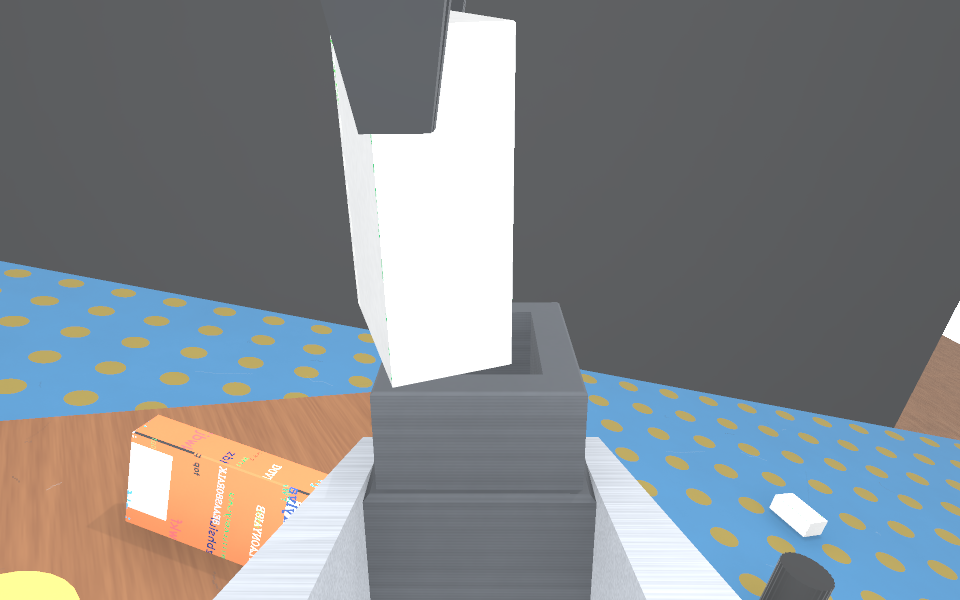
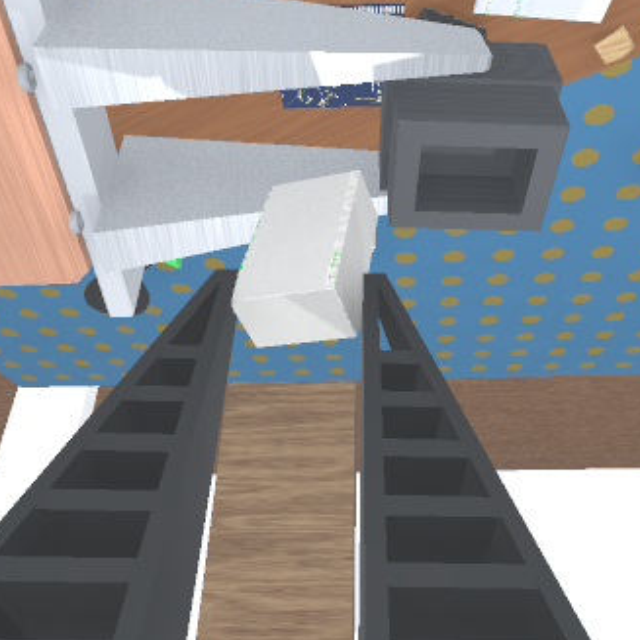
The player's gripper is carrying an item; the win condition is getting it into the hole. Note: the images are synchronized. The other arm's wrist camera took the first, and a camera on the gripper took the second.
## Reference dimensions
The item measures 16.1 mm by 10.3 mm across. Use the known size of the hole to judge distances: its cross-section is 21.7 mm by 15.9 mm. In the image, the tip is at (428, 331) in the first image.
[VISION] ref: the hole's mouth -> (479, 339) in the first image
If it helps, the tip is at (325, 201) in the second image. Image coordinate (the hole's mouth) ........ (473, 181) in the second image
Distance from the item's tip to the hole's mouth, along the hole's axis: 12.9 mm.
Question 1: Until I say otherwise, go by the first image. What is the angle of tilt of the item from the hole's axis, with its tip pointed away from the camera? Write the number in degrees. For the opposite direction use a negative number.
+7
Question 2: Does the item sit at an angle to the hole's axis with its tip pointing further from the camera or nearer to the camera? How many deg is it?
7° further
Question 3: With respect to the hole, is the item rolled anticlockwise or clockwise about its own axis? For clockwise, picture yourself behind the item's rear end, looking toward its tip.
Anticlockwise
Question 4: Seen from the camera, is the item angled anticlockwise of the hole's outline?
Yes
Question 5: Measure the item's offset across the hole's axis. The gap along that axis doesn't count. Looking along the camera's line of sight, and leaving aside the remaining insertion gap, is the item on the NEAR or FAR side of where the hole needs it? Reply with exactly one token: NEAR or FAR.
NEAR
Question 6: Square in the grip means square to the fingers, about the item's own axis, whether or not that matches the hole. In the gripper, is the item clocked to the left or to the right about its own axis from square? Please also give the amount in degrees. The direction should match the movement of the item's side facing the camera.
20° right
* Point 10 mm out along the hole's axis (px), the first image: (479, 271)
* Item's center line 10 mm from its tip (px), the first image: (422, 230)
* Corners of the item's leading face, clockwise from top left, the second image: (271, 185), (360, 169), (378, 216), (293, 230)
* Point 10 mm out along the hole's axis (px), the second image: (480, 214)
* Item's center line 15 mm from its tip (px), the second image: (309, 261)
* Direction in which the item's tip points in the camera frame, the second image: [0.12, -0.65, 0.75]
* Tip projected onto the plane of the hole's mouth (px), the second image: (328, 157)
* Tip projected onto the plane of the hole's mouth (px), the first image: (432, 451)
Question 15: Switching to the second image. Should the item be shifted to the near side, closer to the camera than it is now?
No
